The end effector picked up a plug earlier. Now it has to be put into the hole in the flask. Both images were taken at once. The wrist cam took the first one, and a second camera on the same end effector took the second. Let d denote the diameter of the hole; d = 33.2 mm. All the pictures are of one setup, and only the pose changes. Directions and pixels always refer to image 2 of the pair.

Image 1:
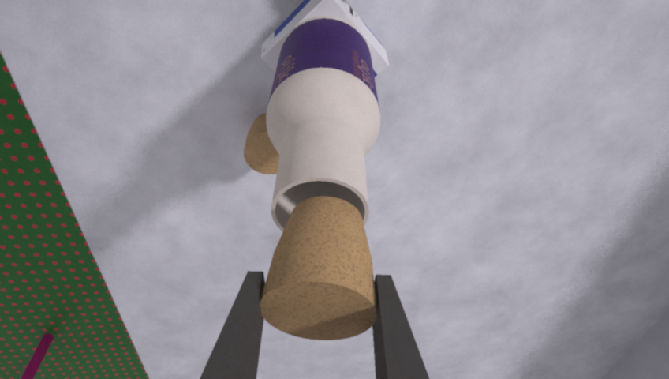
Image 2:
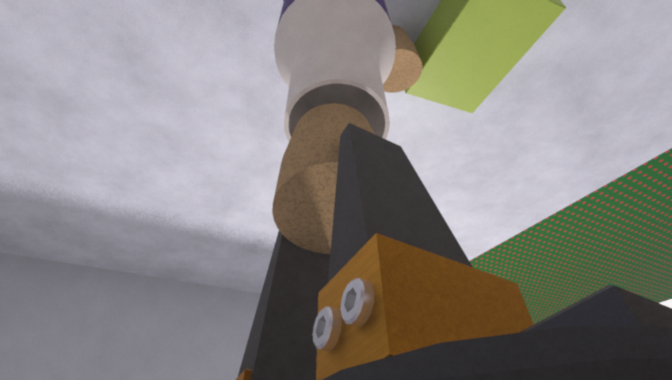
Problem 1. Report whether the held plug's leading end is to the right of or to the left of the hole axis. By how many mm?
1 mm left

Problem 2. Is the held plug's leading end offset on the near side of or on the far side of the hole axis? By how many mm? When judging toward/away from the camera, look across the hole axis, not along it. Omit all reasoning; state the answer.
2 mm to the far side

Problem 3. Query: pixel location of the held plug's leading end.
(332, 138)

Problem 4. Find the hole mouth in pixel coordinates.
(336, 127)

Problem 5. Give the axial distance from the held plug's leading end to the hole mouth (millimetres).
4

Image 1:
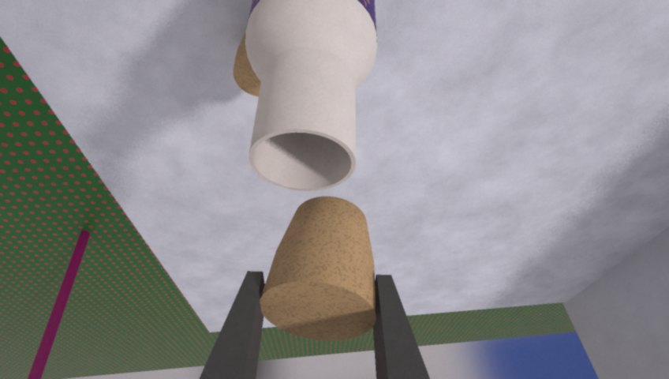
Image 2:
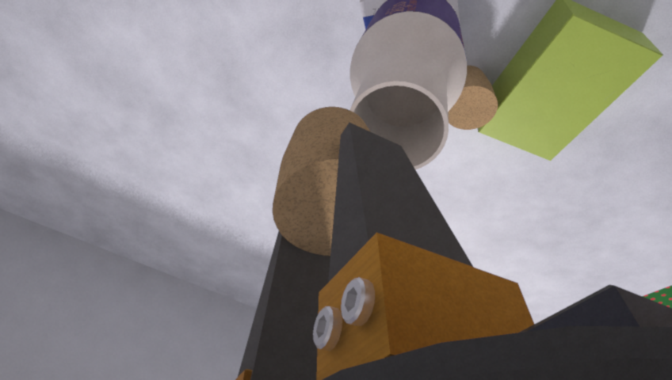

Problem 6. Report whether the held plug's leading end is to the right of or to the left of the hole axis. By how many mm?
20 mm left

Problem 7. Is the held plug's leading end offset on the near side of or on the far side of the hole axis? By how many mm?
5 mm to the far side

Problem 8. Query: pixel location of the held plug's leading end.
(331, 141)

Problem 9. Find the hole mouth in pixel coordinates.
(395, 130)

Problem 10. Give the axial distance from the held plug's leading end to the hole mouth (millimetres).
13

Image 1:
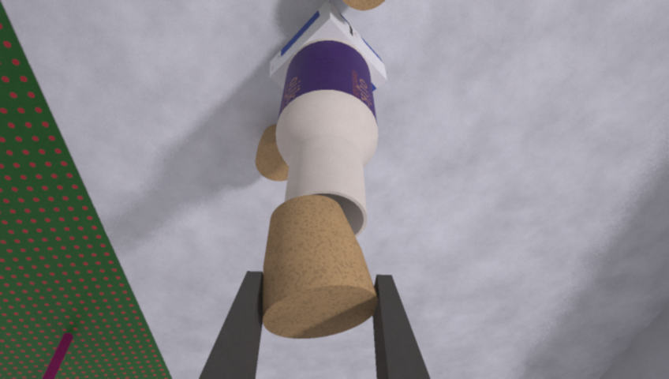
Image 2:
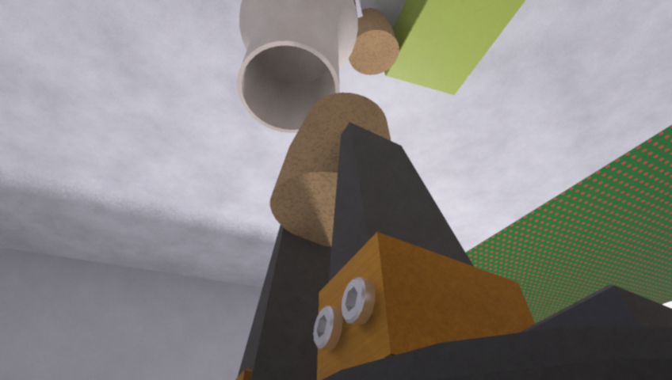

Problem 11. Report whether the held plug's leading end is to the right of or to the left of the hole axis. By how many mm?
20 mm right

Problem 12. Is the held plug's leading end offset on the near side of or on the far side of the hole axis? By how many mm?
2 mm to the far side

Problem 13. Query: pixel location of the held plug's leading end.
(347, 125)

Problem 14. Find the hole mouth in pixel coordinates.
(288, 91)

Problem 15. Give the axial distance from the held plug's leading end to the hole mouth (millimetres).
16

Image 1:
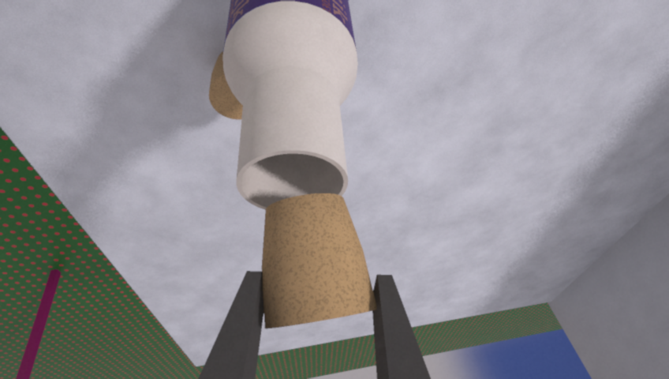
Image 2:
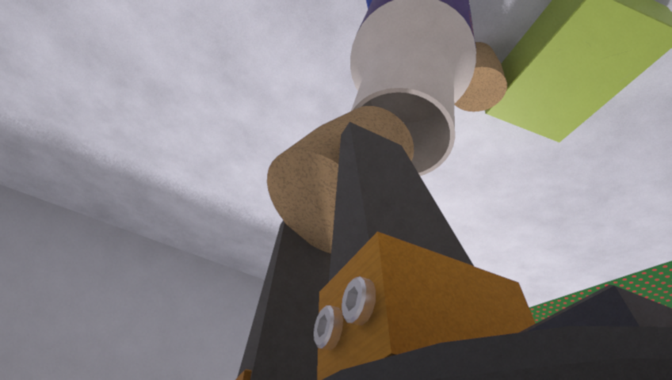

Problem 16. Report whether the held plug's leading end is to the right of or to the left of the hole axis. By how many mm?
7 mm left

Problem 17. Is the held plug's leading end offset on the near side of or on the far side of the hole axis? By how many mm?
1 mm to the far side

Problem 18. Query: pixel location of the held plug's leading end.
(375, 142)

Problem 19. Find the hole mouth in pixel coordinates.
(398, 137)

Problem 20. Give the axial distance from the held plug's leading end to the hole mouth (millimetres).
4

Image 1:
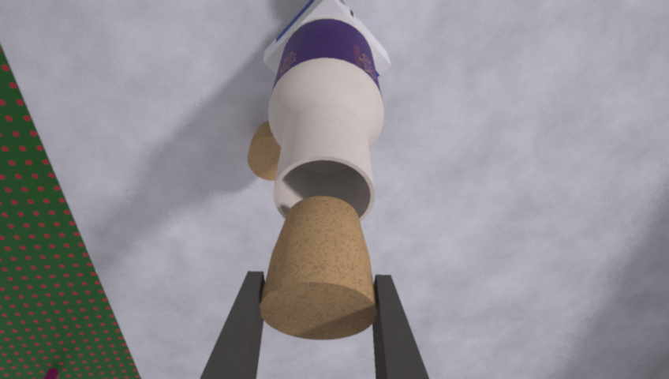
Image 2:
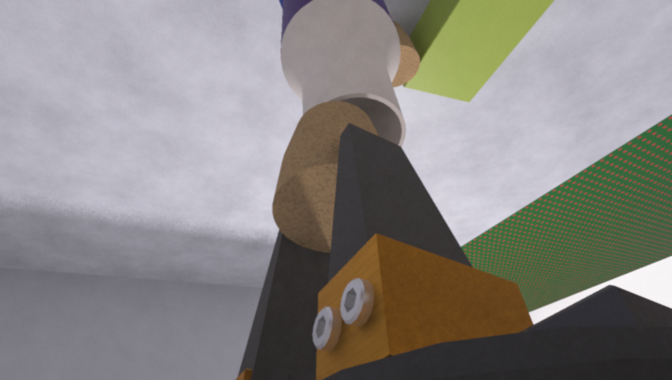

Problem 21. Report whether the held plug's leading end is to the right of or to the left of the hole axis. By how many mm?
7 mm left

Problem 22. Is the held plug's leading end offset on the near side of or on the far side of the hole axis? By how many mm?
5 mm to the near side

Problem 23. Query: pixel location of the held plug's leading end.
(334, 135)

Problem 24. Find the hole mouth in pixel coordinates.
(354, 137)

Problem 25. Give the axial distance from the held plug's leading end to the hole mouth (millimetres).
3

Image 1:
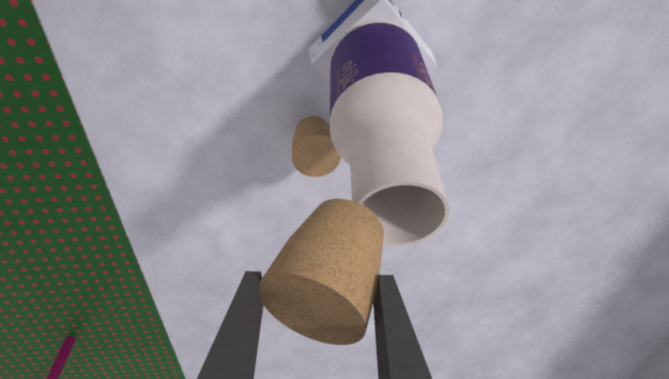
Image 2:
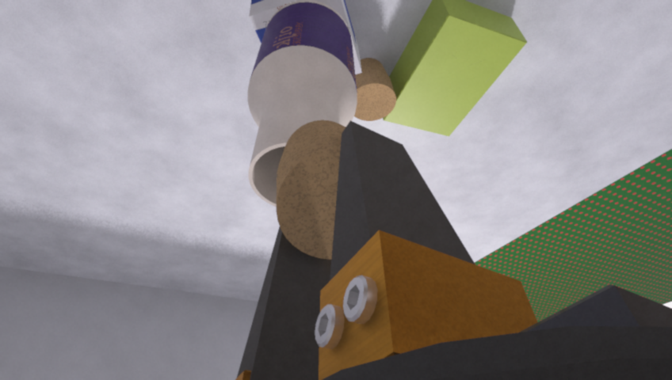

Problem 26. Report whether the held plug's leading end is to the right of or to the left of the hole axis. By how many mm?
9 mm right

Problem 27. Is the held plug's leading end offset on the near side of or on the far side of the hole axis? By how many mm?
18 mm to the near side

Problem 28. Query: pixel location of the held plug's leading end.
(321, 156)

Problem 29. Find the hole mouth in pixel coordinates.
(294, 179)

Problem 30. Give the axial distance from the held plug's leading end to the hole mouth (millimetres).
7
